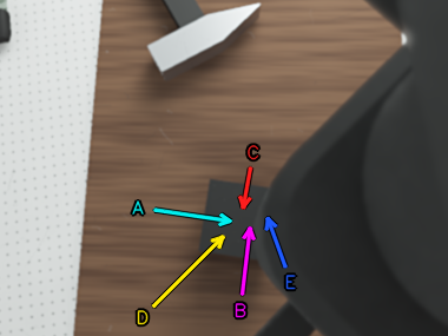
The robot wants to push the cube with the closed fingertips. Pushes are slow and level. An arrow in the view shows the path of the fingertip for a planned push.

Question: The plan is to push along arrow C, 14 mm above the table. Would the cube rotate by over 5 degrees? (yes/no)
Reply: no
